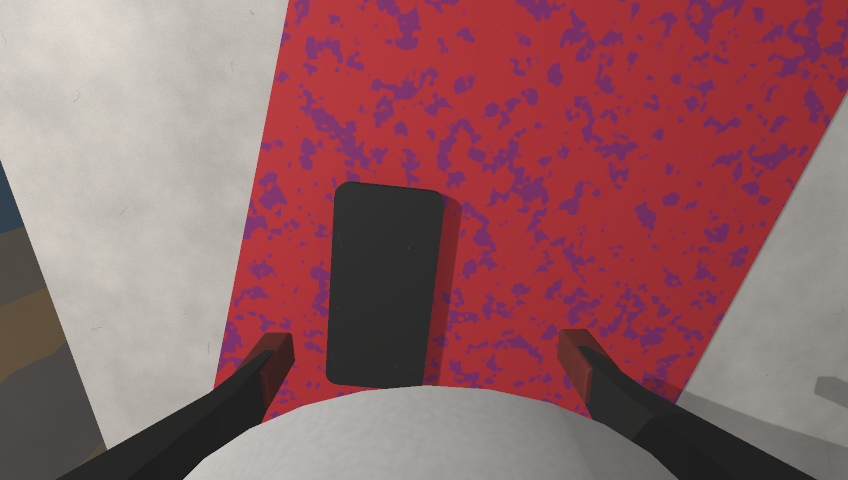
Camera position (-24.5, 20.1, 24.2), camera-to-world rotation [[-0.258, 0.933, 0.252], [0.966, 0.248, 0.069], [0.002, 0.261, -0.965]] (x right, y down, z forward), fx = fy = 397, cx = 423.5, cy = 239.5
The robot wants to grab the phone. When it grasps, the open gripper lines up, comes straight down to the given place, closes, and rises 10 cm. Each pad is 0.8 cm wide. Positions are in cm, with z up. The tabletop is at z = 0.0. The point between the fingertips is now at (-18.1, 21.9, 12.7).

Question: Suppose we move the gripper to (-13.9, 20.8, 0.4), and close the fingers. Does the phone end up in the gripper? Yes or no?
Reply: Yes

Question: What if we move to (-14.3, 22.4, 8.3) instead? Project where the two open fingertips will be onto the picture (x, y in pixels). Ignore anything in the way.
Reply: (322, 372) and (509, 369)

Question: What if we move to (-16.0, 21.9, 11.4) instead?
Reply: (295, 379) and (525, 376)

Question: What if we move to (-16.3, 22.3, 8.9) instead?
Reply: (323, 339) and (522, 337)
